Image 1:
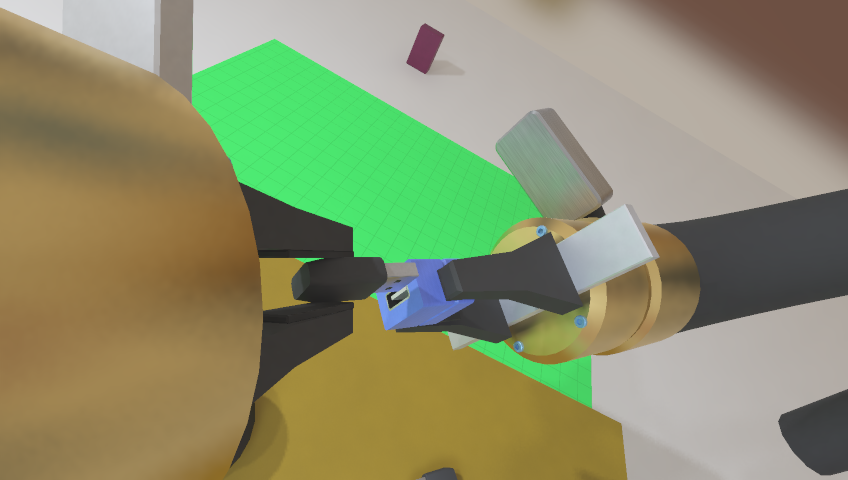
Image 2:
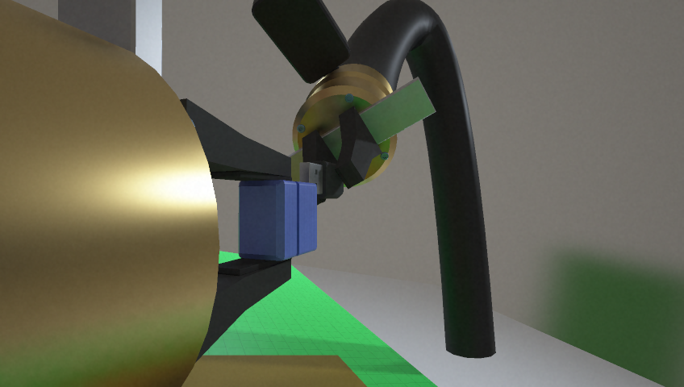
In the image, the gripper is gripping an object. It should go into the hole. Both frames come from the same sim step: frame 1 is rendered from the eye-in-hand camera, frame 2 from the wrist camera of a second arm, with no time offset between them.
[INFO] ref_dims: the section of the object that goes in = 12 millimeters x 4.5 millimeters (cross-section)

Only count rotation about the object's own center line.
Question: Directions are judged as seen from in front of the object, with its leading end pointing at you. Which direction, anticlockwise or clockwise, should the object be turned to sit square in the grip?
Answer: Anticlockwise
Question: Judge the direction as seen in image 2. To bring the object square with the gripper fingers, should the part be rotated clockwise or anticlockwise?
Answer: Anticlockwise
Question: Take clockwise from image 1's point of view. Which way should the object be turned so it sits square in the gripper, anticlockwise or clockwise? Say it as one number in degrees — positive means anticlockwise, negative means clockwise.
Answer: -26
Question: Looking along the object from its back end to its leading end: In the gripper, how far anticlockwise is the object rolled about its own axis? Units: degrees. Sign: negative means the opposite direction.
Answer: +26
